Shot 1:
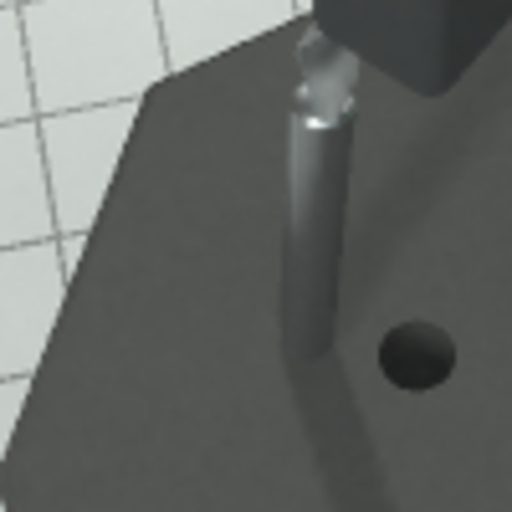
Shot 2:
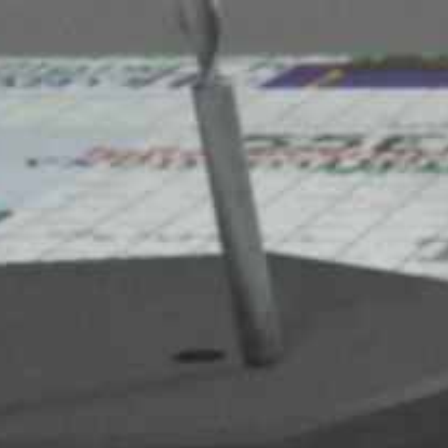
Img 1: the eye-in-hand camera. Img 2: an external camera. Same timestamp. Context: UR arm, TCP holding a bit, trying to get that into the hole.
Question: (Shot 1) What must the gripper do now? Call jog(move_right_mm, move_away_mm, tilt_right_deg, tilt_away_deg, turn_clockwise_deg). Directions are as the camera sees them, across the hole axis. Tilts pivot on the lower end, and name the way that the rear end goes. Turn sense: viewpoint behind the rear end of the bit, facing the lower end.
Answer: jog(6.9, -1.4, -5, -7, 0)
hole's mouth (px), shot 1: [417, 355]
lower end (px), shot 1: [305, 340]
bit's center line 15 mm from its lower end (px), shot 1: [315, 201]
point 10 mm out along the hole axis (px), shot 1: [415, 284]
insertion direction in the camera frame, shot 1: [-0.03, 0.40, 0.92]
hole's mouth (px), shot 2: [199, 356]
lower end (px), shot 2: [263, 360]
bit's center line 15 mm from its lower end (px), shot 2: [231, 192]
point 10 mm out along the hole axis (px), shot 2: [193, 242]
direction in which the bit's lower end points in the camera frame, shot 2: [0.18, 0.91, 0.36]
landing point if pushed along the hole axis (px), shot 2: [263, 364]
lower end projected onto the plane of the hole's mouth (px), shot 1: [305, 342]
